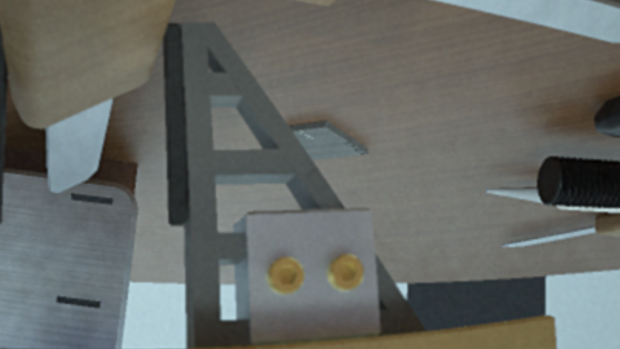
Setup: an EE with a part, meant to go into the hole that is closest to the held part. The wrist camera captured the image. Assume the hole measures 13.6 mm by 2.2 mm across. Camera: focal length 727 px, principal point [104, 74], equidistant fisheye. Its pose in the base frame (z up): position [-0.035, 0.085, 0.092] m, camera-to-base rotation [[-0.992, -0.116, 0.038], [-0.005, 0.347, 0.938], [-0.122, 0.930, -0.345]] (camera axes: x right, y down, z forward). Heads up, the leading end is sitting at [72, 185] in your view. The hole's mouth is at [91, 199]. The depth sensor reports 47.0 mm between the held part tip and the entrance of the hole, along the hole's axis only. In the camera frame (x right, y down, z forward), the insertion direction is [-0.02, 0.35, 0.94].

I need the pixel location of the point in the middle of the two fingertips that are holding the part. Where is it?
[86, 27]
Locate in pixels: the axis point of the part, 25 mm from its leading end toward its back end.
[74, 159]
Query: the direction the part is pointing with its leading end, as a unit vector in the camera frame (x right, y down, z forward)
[-0.06, 0.37, 0.93]
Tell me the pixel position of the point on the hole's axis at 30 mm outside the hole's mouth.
[92, 179]
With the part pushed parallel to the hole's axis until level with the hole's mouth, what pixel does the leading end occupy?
[75, 214]
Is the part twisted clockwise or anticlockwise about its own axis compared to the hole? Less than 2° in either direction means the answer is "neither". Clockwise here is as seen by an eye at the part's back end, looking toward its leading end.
anticlockwise
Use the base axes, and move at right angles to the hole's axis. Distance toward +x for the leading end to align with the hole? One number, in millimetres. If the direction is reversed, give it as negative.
-4
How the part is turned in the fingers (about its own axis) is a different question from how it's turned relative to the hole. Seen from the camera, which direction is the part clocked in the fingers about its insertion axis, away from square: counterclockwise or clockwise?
counterclockwise
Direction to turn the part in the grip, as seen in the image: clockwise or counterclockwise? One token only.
clockwise
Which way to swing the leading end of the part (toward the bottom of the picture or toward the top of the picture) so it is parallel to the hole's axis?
up
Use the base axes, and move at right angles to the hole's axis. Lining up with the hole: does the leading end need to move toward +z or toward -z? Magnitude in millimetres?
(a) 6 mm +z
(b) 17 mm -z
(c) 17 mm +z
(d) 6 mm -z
d
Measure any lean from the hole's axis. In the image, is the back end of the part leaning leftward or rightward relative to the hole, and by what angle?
Rightward, 2°
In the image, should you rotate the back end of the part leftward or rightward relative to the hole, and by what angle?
Leftward, 2°
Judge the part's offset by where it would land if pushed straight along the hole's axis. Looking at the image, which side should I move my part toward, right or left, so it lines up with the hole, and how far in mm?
Right, 5 mm
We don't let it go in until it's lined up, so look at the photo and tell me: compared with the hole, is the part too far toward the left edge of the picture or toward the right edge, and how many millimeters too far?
Toward the left edge, 5 mm
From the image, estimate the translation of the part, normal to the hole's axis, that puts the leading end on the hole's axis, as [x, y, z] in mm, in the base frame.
[-4.5, 0.1, -5.8]
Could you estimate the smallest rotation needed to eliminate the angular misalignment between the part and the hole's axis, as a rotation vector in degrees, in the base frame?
[-2, 0, 2]
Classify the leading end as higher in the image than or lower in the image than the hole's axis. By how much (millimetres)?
5 mm lower
